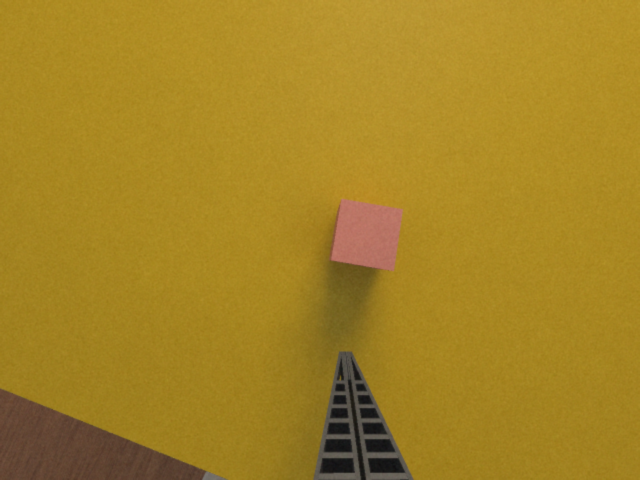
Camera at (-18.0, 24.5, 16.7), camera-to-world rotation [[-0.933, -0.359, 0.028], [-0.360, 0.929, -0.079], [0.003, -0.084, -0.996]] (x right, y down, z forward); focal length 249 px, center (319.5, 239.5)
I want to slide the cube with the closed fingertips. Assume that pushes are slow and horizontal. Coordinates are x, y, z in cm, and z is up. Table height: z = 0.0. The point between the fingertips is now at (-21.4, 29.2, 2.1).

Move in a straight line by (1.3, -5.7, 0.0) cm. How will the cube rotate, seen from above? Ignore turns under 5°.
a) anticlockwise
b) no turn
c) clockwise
b

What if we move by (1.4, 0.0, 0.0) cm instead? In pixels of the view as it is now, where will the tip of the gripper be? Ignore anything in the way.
(321, 350)

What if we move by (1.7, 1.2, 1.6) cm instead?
(307, 382)

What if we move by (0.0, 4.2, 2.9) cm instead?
(317, 479)

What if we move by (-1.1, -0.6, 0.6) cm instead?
(368, 360)
